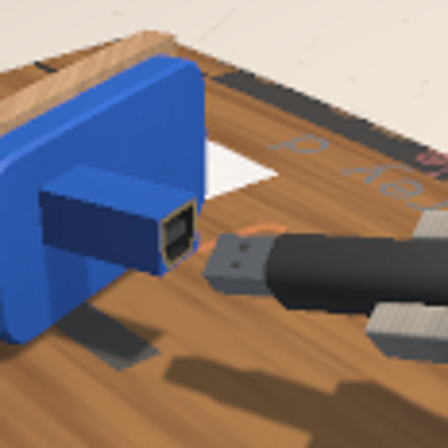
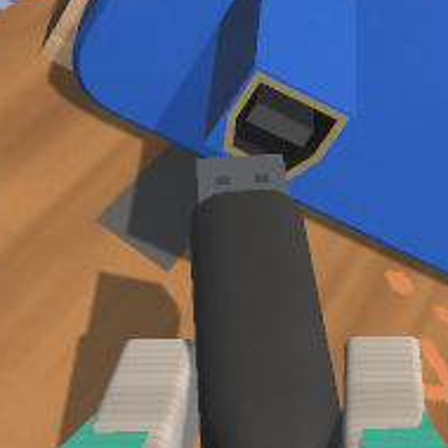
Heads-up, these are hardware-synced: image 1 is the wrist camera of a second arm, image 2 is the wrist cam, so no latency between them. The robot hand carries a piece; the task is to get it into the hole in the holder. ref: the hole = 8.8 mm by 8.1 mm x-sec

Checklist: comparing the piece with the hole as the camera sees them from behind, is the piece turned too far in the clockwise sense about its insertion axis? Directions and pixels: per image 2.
No

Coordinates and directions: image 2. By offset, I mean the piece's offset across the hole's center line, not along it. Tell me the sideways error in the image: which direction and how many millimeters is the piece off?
Left, 3 mm

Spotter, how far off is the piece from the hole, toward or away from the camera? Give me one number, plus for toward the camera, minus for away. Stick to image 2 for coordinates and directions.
-1 mm

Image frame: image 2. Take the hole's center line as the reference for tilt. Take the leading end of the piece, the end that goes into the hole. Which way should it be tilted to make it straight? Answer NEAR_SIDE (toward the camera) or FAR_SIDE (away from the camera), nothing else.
NEAR_SIDE

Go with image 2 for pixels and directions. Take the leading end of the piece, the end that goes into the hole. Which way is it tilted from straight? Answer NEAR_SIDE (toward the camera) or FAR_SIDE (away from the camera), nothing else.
FAR_SIDE

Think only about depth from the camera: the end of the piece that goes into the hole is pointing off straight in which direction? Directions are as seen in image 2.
Away from the camera

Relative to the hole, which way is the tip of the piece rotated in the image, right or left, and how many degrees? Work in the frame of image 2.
Left, 5.3 degrees

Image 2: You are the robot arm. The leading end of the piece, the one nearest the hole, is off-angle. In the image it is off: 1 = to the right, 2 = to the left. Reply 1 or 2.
2
